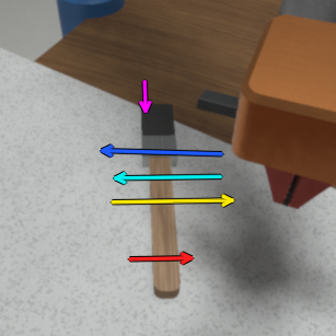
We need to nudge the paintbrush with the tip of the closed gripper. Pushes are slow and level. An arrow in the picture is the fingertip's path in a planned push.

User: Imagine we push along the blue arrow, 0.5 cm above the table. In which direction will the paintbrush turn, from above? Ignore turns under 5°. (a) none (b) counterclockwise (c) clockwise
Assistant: b
